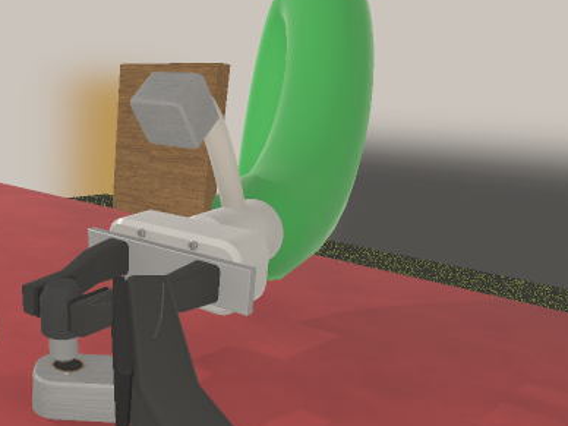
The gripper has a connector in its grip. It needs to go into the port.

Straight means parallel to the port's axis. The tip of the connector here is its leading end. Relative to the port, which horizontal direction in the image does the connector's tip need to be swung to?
Left
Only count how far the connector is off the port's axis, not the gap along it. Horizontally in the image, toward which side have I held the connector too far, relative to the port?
The left.
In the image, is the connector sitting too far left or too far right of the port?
Left
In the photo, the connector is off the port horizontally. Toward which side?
The left side
